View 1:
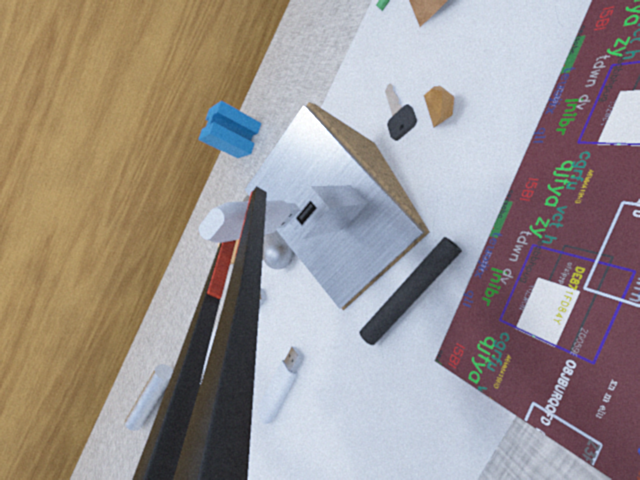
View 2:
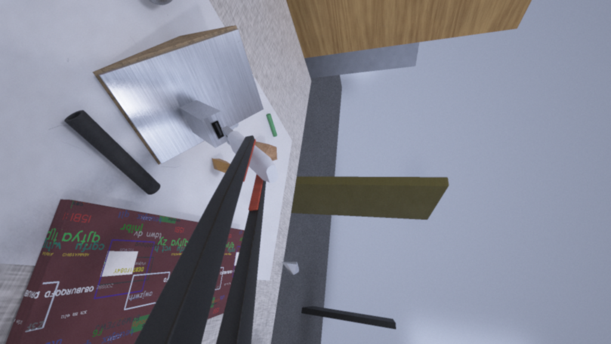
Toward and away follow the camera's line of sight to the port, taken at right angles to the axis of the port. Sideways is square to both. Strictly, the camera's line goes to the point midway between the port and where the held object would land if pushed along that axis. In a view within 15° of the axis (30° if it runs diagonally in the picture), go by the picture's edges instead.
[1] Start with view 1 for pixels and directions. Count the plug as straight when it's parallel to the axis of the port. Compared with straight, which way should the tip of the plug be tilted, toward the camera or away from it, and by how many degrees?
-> Toward the camera, 7°
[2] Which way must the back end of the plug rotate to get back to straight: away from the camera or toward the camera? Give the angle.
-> Away from the camera, 7°
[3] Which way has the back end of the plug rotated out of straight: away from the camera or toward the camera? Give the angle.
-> Toward the camera, 7°
